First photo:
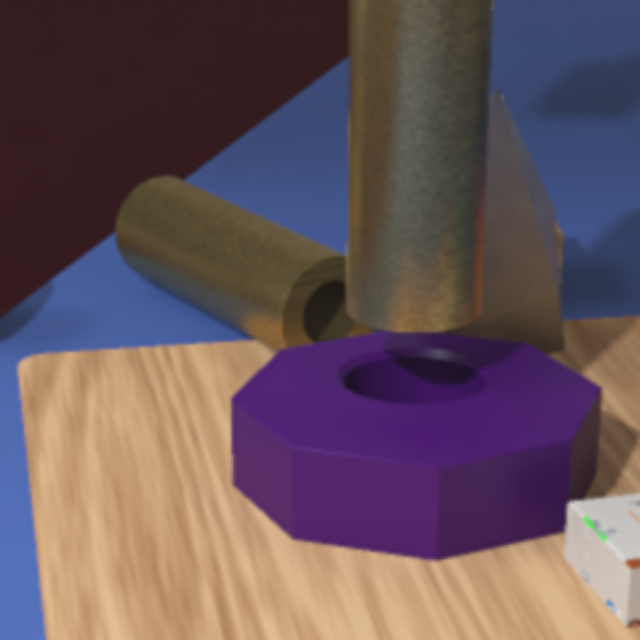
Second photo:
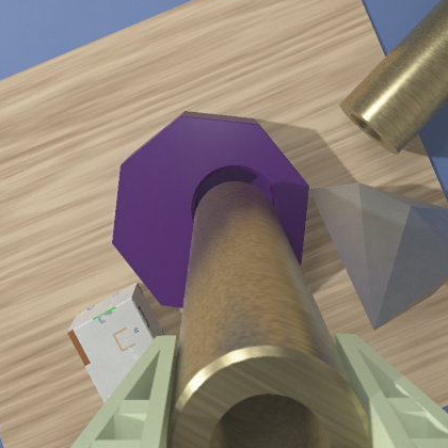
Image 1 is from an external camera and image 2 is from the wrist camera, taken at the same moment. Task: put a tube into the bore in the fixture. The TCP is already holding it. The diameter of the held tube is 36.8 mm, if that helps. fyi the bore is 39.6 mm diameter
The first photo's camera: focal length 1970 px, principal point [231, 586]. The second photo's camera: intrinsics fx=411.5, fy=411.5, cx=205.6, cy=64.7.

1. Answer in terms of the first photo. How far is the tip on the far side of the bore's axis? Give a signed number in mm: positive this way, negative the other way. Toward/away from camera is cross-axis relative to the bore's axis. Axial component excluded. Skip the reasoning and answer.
-1
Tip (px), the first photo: [413, 309]
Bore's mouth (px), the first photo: [414, 375]
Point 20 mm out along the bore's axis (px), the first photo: [416, 306]
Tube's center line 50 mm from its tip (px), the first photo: [418, 128]
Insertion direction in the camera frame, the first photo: [0.02, 0.89, 0.45]
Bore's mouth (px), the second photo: [235, 209]
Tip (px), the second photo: [235, 222]
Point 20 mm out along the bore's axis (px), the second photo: [237, 224]
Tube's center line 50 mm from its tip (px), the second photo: [243, 277]
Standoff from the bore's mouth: 19 mm
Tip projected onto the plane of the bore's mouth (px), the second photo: [233, 208]
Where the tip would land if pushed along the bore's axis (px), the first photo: [412, 376]
